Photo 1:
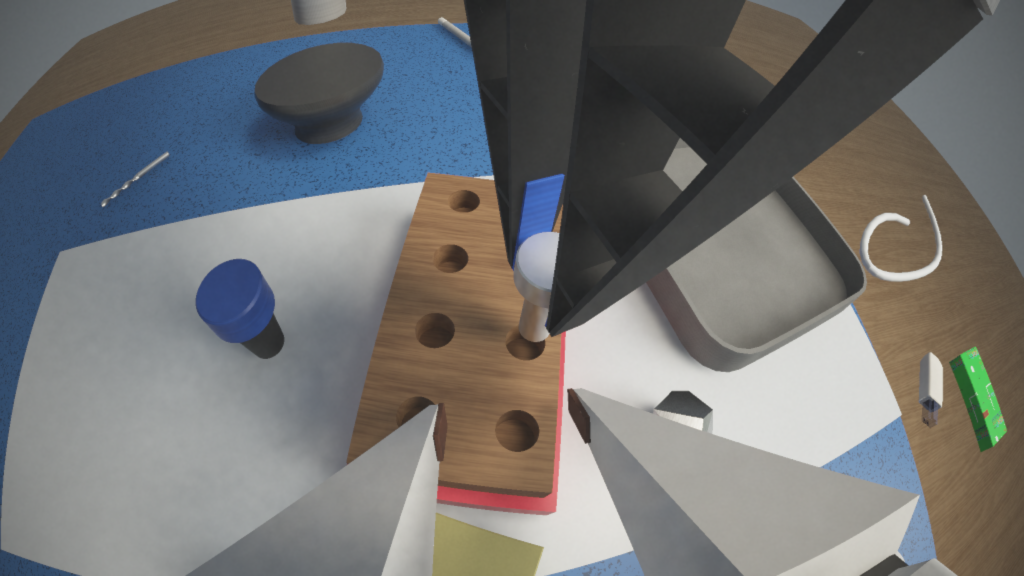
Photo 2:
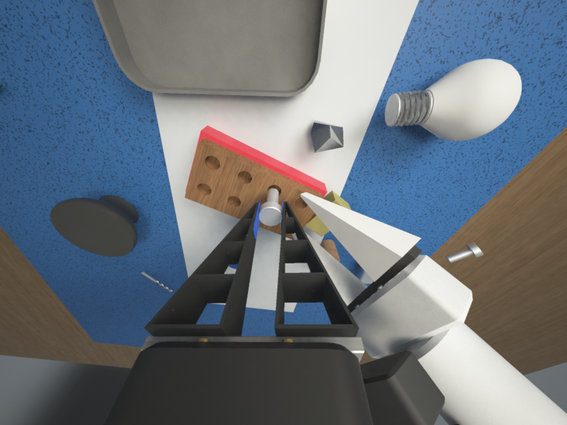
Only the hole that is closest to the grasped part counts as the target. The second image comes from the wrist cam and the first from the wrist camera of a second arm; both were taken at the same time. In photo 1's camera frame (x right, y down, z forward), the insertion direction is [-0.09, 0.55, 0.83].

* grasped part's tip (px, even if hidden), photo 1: [534, 328]
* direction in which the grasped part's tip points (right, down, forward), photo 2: [0.02, -0.60, 0.80]
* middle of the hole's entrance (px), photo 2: [274, 190]
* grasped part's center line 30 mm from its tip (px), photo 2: [271, 210]
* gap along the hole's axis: 7.9 mm
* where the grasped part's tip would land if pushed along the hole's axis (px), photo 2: [273, 188]
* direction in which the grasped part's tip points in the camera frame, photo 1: [-0.09, 0.55, 0.83]
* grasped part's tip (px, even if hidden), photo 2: [273, 192]

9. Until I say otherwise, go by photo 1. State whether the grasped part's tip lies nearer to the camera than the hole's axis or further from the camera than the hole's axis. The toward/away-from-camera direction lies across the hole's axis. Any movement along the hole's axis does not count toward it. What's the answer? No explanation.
further

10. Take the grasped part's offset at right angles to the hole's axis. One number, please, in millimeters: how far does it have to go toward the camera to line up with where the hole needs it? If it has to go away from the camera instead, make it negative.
+2.0 mm

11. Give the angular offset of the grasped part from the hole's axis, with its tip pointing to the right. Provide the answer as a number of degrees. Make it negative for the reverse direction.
0
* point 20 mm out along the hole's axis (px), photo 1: [532, 314]
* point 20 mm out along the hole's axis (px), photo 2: [273, 201]

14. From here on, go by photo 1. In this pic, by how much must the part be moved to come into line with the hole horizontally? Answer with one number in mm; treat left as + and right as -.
+1.7 mm

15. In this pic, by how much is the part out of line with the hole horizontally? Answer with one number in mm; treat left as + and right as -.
-1.7 mm
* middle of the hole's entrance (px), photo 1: [525, 342]
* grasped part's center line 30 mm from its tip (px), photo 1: [548, 279]
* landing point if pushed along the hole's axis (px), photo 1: [531, 338]
